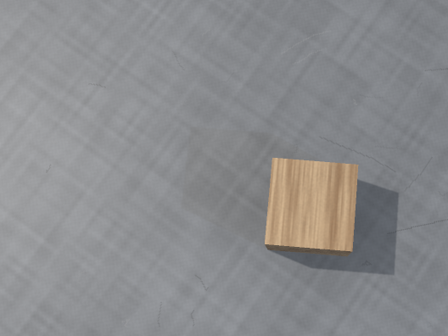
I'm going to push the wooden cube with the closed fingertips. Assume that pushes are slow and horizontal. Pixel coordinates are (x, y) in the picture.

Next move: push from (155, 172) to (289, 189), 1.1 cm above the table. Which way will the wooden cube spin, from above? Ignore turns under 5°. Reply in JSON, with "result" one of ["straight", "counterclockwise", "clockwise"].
{"result": "clockwise"}
